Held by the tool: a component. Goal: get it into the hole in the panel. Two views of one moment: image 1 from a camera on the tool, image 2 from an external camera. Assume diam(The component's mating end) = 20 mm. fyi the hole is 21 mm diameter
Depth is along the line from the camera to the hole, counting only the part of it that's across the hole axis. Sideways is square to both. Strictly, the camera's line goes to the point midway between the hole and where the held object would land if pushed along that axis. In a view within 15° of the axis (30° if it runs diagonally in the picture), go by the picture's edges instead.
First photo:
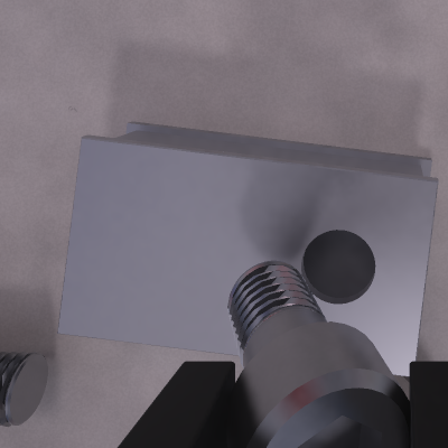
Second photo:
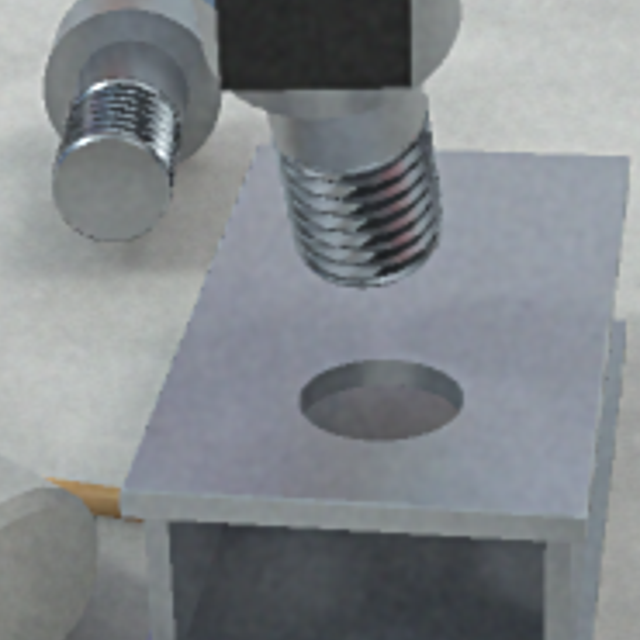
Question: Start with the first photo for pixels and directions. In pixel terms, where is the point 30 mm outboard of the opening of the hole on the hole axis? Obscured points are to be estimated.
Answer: (325, 319)

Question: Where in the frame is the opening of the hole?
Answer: (338, 266)

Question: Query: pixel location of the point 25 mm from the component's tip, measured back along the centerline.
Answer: (290, 355)

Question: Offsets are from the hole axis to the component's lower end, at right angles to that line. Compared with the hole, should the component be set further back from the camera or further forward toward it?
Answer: Further forward

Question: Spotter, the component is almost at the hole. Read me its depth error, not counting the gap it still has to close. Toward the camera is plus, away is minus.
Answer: -7 mm

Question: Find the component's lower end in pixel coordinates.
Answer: (266, 296)

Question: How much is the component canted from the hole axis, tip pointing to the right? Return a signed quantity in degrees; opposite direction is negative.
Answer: -24

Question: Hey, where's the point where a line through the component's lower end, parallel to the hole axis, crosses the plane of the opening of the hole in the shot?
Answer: (279, 271)

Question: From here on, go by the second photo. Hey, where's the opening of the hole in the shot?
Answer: (381, 399)

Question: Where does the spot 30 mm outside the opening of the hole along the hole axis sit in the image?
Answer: (376, 184)

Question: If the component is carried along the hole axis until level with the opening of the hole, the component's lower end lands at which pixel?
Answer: (371, 337)

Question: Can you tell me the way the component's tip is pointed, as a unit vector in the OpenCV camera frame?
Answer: [0.15, 0.62, 0.77]

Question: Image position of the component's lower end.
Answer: (369, 232)

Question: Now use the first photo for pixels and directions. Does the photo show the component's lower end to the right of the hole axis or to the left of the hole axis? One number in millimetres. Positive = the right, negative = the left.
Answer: -15

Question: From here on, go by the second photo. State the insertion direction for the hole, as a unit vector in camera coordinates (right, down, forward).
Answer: [0.04, 0.89, 0.46]

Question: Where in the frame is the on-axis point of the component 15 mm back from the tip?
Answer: (355, 156)
